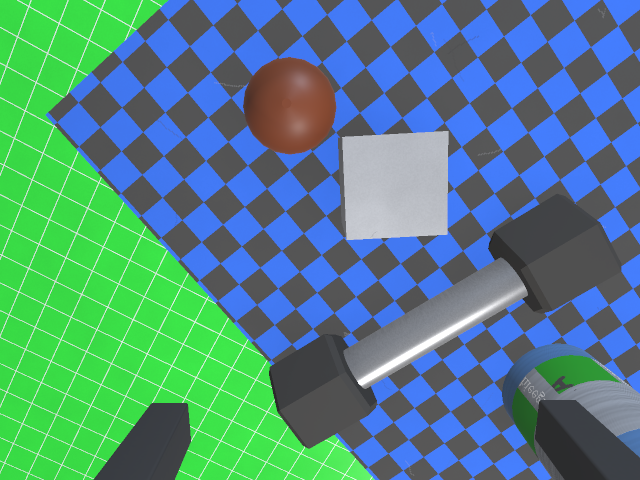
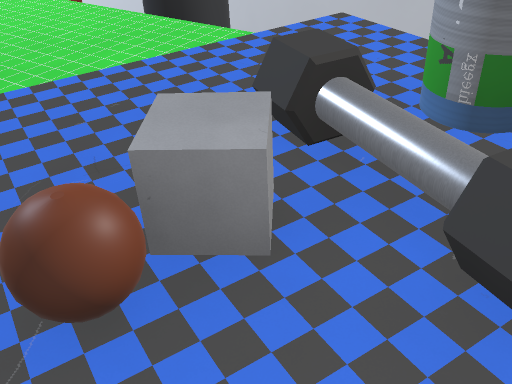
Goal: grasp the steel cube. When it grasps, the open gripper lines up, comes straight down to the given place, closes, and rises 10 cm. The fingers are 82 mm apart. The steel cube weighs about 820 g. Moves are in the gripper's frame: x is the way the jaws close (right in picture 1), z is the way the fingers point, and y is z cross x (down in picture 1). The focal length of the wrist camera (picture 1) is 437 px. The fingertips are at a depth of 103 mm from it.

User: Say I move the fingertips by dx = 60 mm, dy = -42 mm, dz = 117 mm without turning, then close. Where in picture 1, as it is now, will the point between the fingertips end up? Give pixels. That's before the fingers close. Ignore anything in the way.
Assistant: (467, 187)

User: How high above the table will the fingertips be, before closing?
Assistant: 39 mm

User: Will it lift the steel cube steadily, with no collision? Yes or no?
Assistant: No

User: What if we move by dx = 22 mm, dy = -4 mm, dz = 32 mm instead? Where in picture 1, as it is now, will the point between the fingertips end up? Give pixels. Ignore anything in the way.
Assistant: (424, 343)

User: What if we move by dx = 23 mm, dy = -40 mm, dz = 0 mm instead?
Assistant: (471, 259)
